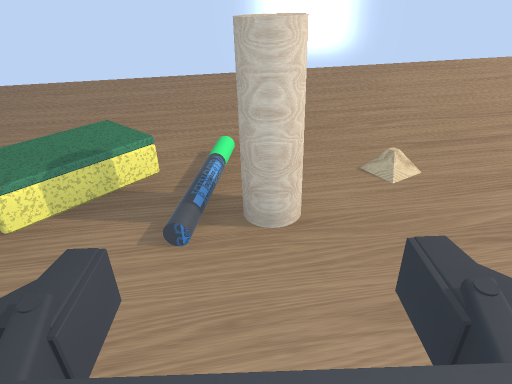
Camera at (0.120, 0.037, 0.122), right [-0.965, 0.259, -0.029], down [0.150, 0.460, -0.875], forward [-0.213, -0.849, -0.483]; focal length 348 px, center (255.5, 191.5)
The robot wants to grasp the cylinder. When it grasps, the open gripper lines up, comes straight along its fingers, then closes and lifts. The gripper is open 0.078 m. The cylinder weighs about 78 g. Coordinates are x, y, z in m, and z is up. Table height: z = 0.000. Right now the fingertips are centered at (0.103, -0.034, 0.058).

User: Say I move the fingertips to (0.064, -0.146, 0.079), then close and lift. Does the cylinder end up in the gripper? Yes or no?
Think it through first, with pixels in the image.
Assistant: Open fingertips: (199, 93) and (343, 88)
Their height above the table: 0.079 m
Way in: clear.
The fingers overlap it by 0.015 m from their tips.
Width at the pads: 0.036 m
Once gripped, the pads press on it about 10° from head-on.
Weight: about 78 g
Center of mass: (271, 126)
The pads can hold that.
Answer: Yes
